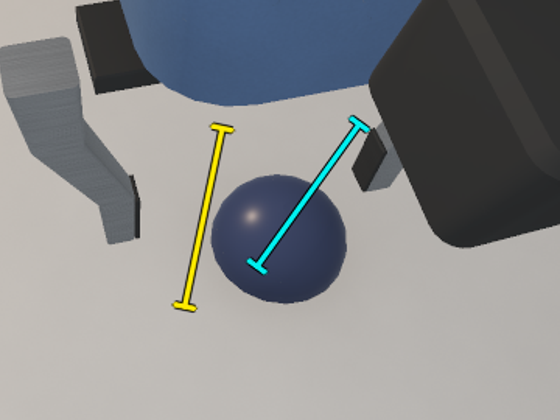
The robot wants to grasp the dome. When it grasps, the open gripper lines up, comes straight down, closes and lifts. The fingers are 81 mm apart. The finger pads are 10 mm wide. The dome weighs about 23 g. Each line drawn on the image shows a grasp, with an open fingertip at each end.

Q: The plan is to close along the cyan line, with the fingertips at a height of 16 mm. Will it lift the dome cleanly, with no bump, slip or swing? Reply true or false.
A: false
